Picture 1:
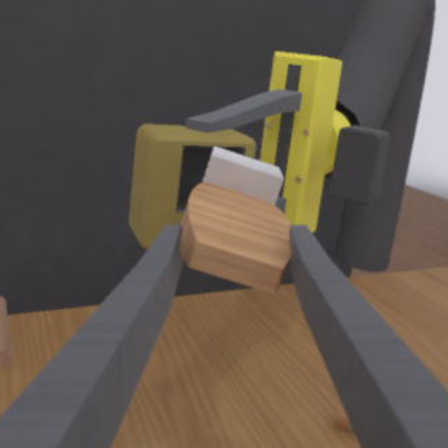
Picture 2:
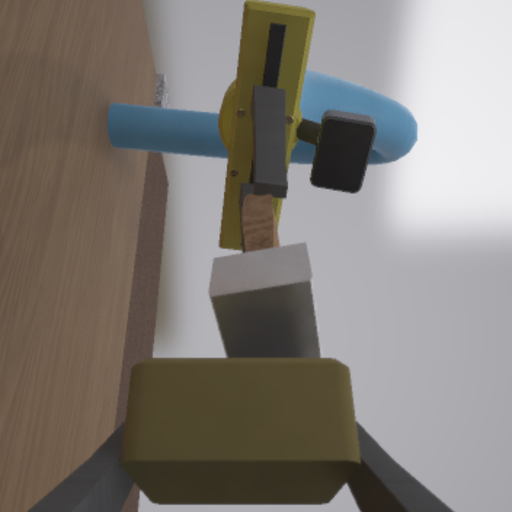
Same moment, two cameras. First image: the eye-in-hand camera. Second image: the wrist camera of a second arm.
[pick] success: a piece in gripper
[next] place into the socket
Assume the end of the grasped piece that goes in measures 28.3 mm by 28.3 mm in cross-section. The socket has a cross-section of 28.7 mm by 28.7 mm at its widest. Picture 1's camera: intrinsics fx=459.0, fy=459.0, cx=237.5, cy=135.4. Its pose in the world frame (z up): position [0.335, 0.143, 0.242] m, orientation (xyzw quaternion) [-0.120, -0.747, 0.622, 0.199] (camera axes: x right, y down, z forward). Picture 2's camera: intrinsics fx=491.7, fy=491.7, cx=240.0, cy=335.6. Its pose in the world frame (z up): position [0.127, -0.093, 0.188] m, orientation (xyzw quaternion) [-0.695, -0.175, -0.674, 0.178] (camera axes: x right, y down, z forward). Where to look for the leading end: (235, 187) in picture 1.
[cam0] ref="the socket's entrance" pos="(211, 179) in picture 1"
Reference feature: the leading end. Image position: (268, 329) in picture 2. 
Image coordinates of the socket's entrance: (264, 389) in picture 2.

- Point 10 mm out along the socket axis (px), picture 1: (220, 185)
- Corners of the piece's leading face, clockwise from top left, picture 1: (215, 147), (276, 167), (255, 226), (195, 207)
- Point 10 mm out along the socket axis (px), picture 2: (264, 356)
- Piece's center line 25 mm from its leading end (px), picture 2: (266, 285)
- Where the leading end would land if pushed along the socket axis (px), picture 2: (270, 383)
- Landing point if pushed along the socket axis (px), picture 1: (220, 176)
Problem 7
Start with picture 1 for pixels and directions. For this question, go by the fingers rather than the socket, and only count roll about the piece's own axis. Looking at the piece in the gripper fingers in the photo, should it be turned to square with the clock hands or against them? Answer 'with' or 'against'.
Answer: against
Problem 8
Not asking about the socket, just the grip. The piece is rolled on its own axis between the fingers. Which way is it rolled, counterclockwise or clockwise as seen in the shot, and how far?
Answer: Clockwise, 18°
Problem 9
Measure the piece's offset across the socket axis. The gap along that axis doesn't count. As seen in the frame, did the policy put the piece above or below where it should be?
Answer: Above
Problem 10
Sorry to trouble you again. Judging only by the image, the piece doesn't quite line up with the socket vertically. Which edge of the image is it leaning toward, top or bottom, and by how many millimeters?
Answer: Top, 0.6 mm
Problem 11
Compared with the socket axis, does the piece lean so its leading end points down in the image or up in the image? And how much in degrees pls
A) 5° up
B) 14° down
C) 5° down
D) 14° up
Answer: C
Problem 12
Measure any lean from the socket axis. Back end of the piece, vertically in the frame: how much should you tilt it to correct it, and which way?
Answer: 5°, down
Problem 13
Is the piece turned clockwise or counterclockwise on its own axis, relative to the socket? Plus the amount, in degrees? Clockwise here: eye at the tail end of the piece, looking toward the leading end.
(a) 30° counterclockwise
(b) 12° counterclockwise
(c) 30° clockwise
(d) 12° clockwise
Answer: d
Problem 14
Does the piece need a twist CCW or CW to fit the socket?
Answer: It needs a 12° twist CCW.
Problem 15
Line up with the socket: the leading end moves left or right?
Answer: Left
